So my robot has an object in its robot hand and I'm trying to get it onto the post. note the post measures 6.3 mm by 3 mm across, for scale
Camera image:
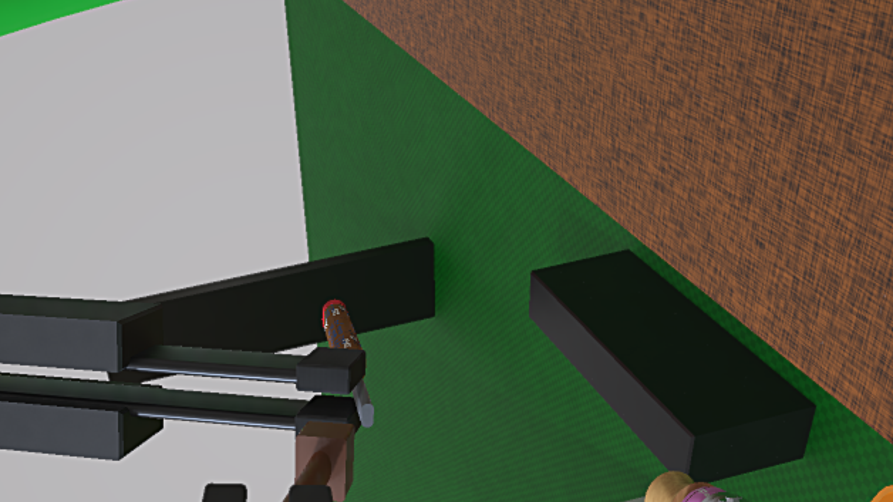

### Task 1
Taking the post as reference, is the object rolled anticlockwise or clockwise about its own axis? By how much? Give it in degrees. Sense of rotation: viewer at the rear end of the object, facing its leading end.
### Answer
0°
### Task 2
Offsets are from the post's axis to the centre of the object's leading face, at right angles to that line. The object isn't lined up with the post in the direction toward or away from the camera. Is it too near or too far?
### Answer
Too far
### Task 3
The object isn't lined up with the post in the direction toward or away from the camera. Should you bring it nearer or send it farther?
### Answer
Nearer
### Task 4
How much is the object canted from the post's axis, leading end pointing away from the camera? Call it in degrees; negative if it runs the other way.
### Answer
+4
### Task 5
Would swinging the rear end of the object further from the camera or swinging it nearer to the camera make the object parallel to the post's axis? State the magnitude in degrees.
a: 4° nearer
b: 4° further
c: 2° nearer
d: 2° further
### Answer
b
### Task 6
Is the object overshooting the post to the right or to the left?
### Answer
left
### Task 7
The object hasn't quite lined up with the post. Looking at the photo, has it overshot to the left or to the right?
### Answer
It has overshot to the left.
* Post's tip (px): (367, 415)
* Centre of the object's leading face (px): (330, 452)
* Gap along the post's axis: 14.2 mm
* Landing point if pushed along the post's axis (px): (327, 435)
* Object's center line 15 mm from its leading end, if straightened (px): (333, 471)
